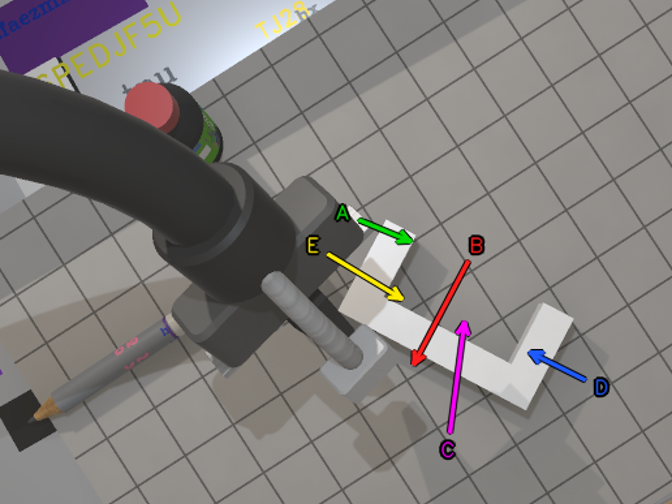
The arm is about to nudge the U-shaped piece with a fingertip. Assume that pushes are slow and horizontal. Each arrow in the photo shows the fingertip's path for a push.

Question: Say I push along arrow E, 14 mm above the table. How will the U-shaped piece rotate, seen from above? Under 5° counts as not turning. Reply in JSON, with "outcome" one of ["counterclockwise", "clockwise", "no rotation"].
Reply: {"outcome": "no rotation"}
